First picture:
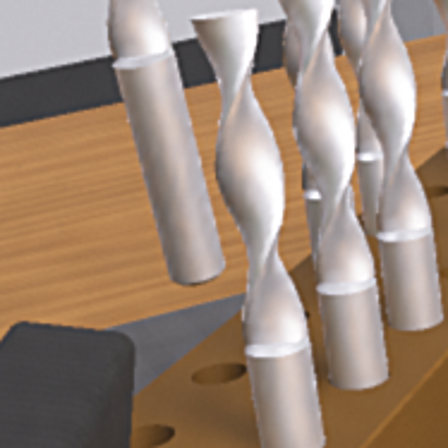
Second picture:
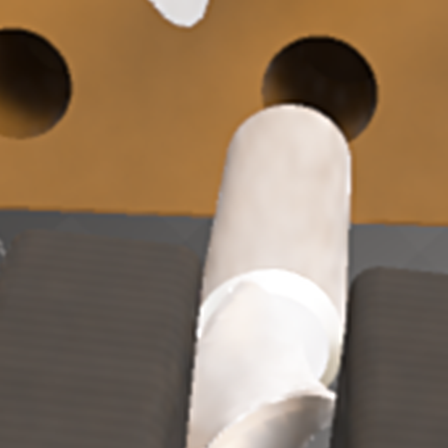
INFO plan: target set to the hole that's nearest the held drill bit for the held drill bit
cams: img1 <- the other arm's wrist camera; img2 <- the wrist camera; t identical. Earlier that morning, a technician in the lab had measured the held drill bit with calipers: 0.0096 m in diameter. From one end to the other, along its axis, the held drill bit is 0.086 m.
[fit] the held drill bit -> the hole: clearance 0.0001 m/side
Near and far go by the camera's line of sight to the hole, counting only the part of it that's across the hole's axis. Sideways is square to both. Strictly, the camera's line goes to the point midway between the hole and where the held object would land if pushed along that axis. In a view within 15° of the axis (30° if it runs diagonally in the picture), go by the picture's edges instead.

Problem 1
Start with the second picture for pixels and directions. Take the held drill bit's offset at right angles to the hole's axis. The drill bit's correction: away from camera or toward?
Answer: Toward the camera.

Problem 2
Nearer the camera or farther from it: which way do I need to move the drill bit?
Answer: Nearer the camera.

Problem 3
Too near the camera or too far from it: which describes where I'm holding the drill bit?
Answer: Too far from it.

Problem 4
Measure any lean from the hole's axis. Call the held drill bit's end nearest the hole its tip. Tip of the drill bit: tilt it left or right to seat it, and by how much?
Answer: Right by 6°

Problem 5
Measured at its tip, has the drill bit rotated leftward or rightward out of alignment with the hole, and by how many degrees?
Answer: Leftward, 6°

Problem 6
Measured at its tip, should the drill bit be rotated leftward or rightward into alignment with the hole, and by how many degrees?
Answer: Rightward, 6°
